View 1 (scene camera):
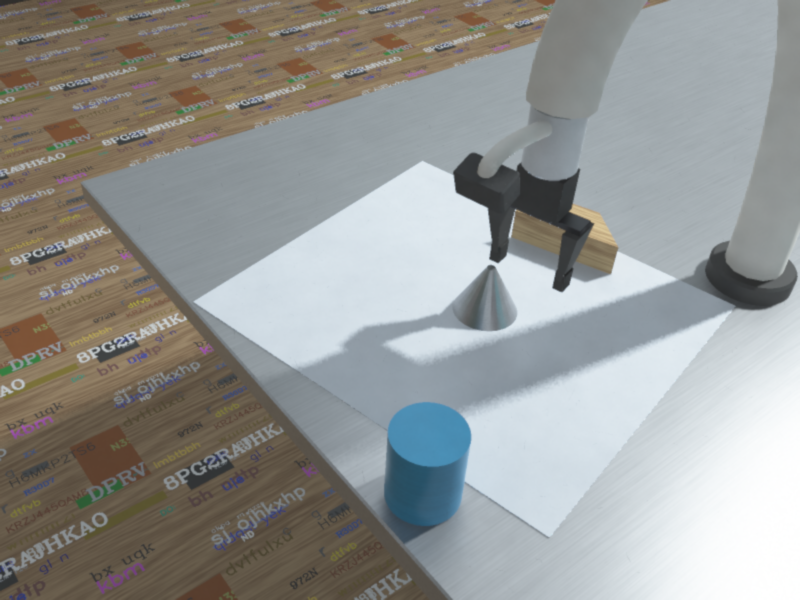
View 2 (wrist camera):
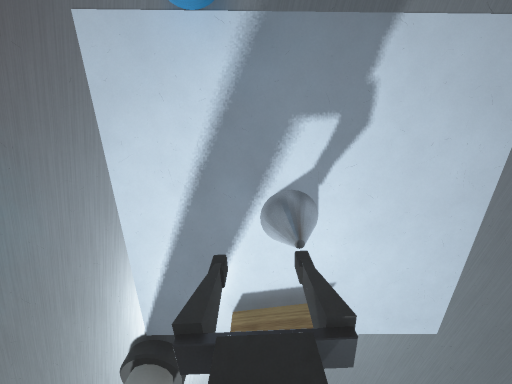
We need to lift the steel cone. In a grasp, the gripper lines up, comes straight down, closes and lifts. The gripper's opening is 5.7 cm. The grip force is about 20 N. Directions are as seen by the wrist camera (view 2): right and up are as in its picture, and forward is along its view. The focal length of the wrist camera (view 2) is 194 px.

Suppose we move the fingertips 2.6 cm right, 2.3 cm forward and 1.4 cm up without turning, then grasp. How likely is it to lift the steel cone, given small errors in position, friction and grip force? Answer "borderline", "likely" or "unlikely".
borderline

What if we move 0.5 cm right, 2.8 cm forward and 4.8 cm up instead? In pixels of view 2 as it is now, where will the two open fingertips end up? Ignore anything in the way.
[236, 203] and [294, 200]

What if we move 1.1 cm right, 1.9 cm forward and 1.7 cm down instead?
[241, 273] and [301, 270]

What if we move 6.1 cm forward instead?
[235, 243] and [284, 240]

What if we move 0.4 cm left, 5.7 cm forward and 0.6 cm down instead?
[231, 249] and [280, 247]

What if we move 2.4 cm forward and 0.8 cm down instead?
[231, 261] and [289, 259]

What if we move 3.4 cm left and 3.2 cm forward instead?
[198, 250] and [254, 248]
